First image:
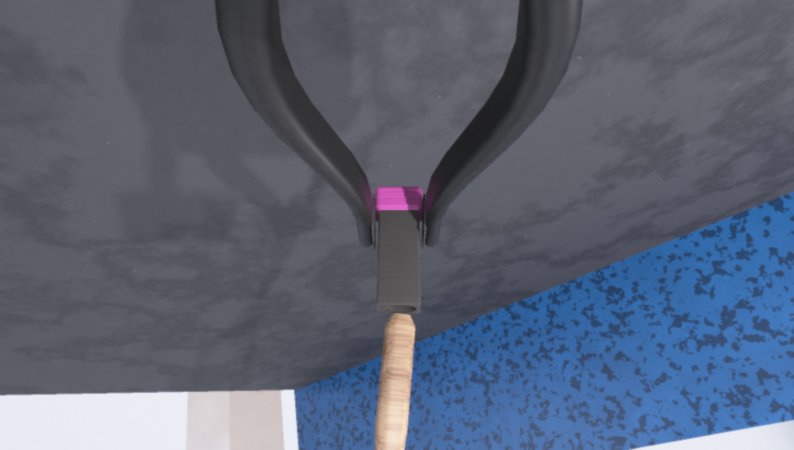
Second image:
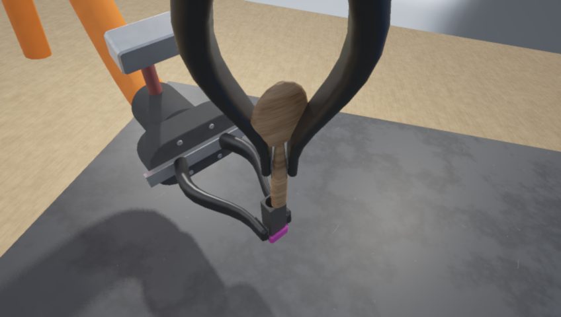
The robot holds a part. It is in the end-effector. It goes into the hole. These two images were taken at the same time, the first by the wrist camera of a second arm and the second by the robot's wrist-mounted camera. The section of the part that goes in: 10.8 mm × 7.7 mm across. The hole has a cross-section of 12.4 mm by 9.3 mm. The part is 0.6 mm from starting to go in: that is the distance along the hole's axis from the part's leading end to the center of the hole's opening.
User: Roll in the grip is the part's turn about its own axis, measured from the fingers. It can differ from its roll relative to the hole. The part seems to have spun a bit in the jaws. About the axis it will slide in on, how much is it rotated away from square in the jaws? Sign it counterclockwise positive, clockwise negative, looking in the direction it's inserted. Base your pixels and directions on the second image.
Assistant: 26°
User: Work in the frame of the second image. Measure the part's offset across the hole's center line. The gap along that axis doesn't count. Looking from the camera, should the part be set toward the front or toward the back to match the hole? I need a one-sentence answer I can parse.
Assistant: It should be set toward the back.
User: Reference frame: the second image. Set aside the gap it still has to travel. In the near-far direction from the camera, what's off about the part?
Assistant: It's too near the camera.
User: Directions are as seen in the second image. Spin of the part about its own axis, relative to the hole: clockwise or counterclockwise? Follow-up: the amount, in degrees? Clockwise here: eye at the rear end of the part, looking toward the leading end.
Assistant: clockwise, 14°
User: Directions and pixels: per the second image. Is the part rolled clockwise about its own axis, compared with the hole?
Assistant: yes
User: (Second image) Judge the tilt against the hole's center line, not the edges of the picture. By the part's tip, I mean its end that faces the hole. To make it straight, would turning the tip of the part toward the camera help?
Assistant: Yes
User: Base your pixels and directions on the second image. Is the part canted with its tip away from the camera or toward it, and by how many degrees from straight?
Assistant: Tip away from the camera, 9°
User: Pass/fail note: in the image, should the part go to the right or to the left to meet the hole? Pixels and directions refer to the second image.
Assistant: To the left
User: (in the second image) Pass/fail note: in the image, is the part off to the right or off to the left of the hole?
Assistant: Off to the right
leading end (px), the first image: [401, 314]
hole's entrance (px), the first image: [398, 309]
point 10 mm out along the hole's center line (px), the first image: [398, 338]
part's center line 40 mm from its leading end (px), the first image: [390, 436]
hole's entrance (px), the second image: [273, 200]
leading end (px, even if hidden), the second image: [278, 204]
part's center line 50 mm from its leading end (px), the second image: [279, 168]
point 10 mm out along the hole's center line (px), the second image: [273, 192]
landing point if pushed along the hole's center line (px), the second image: [278, 204]
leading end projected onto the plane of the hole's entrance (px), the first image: [401, 313]
